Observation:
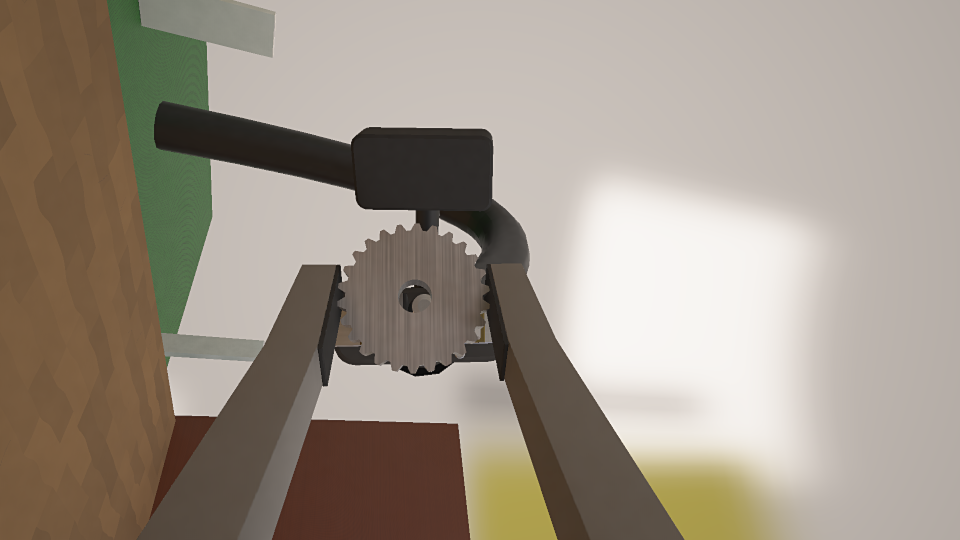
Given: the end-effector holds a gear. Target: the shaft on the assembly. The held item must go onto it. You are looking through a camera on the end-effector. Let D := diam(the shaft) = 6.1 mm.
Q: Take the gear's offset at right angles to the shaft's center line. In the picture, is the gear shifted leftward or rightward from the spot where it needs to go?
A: It's shifted leftward.

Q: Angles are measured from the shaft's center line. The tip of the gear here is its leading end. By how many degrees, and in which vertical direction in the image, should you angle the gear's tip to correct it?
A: 4° up

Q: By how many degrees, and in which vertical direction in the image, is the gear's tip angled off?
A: 4° down

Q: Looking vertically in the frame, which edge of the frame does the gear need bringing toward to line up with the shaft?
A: The bottom edge
